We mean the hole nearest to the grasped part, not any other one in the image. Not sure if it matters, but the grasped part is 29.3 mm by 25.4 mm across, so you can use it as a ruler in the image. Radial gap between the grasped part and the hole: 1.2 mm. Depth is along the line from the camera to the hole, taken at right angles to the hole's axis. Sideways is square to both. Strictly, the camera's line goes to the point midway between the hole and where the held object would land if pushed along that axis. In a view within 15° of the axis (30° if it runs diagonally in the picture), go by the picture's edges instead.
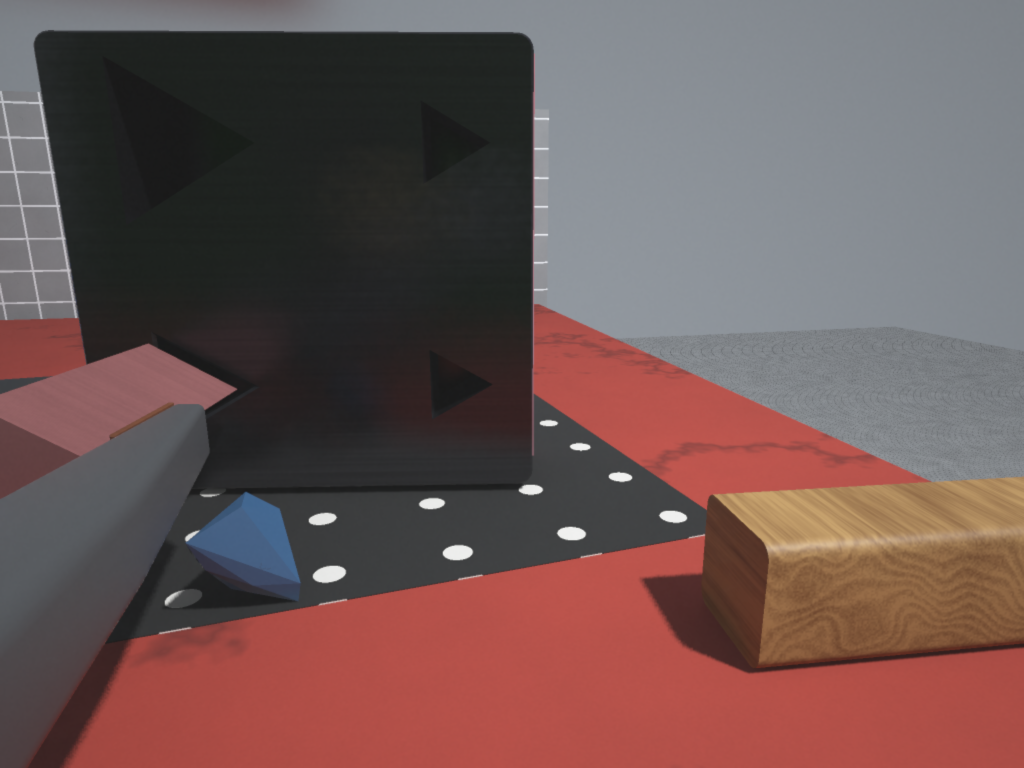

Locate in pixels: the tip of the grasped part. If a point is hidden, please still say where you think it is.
(182, 389)

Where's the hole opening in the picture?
(192, 387)

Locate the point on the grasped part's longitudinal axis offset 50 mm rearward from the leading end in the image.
(83, 442)

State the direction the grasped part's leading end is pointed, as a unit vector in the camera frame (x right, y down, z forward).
[-0.03, -0.24, 0.97]

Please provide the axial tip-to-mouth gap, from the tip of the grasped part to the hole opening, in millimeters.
6.9 mm

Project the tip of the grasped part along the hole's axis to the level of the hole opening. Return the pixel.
(192, 384)

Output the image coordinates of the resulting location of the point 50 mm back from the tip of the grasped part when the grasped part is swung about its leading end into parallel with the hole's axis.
(83, 442)

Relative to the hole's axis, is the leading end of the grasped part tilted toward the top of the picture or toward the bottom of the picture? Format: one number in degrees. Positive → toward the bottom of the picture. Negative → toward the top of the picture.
+0.1

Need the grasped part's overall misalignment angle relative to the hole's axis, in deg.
0.2°
